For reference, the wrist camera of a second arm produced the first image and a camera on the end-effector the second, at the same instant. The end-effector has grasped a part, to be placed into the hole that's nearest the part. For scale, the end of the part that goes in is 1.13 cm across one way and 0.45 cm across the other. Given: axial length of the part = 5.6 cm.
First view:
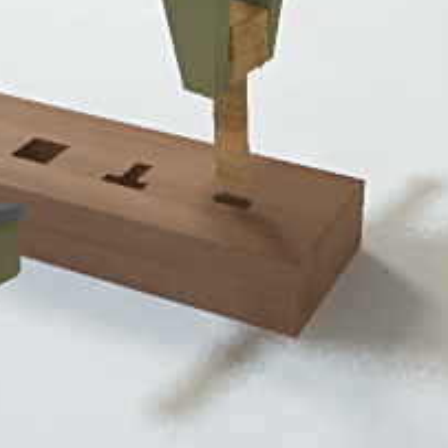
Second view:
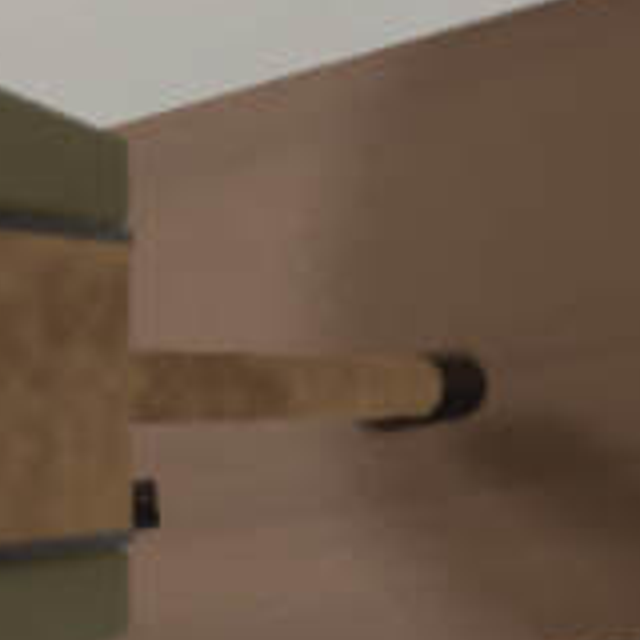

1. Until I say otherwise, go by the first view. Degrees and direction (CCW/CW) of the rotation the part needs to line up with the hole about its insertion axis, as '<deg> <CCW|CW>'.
10 CCW
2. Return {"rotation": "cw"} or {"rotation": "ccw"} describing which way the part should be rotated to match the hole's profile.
{"rotation": "ccw"}
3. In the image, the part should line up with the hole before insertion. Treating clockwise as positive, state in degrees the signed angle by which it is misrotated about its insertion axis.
+10°
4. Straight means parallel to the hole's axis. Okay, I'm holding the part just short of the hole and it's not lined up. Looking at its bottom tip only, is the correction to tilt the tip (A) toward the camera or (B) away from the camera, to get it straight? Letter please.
A
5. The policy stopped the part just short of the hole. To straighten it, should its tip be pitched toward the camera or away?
Its tip should be pitched toward the camera.
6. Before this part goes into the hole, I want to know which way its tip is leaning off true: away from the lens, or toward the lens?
Away from the lens
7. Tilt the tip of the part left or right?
Left
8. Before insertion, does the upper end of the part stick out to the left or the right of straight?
left
